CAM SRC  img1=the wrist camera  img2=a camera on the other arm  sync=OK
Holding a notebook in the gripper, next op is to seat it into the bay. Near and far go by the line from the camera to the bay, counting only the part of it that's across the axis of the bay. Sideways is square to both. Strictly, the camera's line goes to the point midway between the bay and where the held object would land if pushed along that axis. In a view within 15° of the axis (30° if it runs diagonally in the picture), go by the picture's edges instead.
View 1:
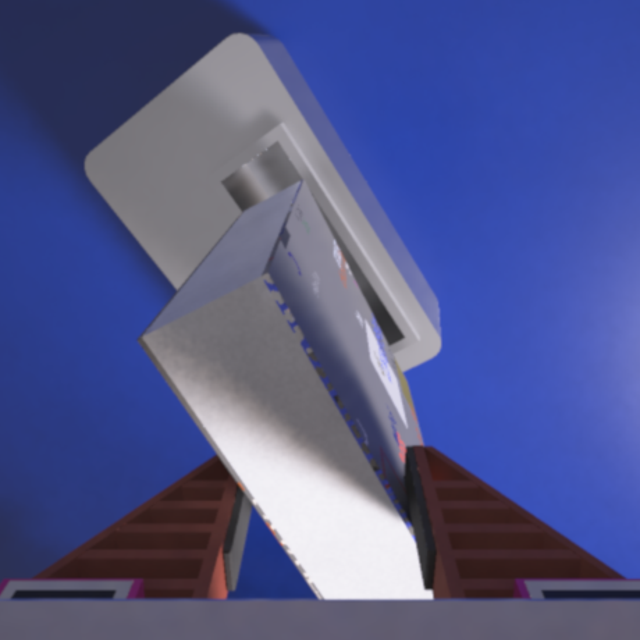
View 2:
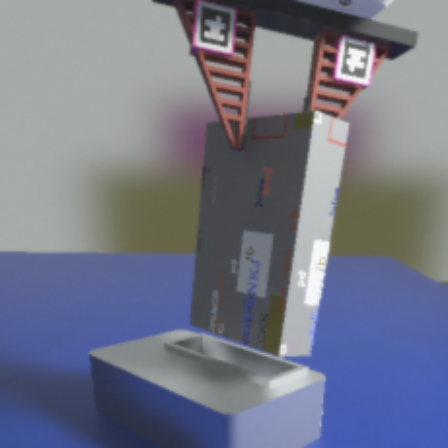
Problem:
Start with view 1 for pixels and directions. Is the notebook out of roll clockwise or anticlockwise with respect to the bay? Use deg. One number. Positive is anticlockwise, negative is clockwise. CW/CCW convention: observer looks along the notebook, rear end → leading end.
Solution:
-6
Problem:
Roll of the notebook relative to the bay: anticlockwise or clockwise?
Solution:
clockwise
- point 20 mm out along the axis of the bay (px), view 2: (232, 317)
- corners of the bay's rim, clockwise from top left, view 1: (220, 181), (277, 140), (405, 337), (350, 365)
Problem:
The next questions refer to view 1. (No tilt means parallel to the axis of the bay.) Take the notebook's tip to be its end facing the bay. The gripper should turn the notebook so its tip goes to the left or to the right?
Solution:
So the tip goes to the right.
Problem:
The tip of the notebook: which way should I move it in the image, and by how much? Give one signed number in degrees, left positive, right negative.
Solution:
-5°
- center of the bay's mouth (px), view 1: (317, 263)
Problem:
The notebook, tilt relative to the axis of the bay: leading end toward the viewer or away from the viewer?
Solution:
away
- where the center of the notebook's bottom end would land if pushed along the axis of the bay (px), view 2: (245, 359)
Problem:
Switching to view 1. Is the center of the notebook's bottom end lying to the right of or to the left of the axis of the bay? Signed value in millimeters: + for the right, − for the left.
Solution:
8.3
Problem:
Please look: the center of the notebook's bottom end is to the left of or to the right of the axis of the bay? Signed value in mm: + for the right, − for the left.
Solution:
8.3
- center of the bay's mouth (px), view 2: (232, 354)
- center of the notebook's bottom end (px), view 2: (245, 339)
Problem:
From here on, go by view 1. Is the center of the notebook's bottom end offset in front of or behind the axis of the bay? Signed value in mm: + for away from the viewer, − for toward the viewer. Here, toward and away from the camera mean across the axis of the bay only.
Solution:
6.4
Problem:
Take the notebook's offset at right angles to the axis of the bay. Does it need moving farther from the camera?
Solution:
No.
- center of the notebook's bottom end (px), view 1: (329, 302)
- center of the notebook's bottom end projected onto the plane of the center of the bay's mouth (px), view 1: (334, 289)
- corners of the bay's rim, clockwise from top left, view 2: (172, 343), (202, 335), (299, 366), (269, 377)
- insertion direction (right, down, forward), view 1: [0.13, -0.48, 0.86]
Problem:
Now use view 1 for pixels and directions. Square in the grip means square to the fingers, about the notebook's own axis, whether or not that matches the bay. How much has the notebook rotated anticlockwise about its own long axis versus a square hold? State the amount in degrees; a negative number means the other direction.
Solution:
27
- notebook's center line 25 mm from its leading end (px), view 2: (251, 289)
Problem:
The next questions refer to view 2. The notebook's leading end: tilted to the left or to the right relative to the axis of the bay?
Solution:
left
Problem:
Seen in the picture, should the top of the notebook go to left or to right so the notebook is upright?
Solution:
left
